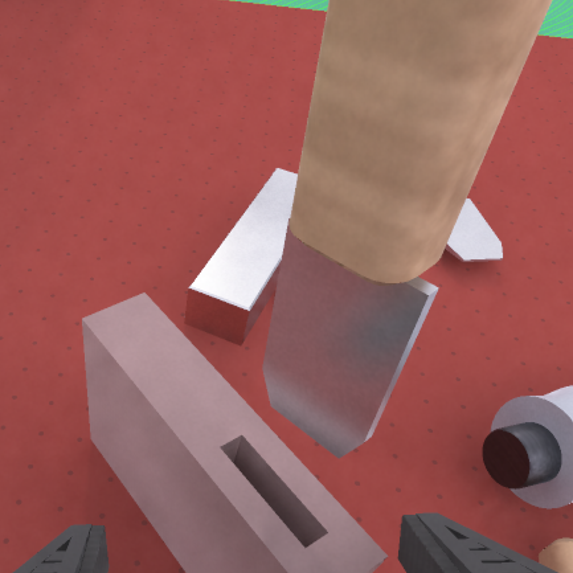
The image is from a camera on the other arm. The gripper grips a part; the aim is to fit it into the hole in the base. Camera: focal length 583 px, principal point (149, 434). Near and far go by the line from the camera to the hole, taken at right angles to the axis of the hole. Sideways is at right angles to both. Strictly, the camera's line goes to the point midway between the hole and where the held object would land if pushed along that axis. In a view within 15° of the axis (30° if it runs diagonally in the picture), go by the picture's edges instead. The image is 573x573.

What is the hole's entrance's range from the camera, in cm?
11.1 cm
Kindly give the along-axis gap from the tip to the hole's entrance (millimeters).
11.7 mm
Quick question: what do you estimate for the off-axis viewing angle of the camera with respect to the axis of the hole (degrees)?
32.5°
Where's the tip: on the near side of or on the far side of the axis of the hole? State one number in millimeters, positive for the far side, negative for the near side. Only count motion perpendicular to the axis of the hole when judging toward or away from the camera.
+6.4
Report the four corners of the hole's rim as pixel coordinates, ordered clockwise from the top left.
(219, 447), (242, 434), (328, 532), (305, 548)
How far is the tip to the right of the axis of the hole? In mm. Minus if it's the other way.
+1.3
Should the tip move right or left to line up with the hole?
left
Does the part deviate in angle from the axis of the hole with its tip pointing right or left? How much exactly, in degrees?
right, 4.8°
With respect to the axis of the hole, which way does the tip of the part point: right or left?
right
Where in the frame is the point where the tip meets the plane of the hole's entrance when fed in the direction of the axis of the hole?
(289, 465)
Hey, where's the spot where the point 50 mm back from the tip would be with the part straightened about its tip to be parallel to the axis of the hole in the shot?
(430, 155)
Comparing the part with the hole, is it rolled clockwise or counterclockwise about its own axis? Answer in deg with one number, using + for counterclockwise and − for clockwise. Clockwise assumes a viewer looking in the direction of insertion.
+6.9
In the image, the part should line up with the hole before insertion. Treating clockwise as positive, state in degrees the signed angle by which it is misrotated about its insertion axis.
-6.9°
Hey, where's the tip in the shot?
(305, 430)
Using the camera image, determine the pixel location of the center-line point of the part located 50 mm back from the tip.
(390, 144)
